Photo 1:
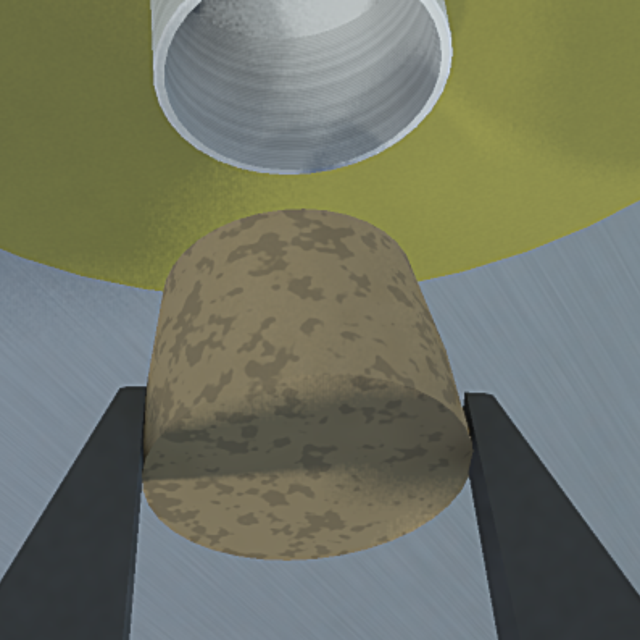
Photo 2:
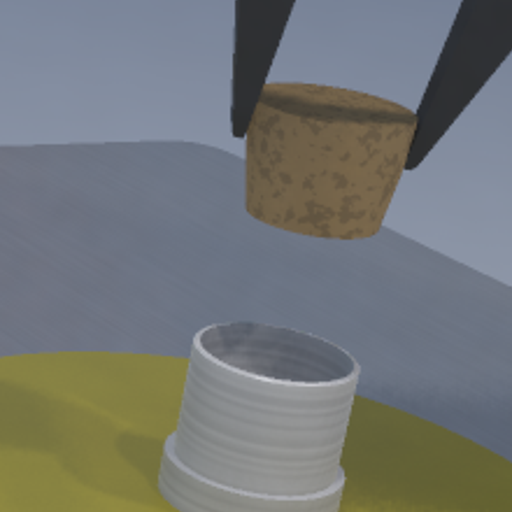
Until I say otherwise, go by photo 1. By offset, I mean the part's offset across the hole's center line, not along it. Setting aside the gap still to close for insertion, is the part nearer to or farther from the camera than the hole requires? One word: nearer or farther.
farther

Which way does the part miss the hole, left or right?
left

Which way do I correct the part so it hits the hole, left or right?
right

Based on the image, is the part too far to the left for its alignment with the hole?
Yes
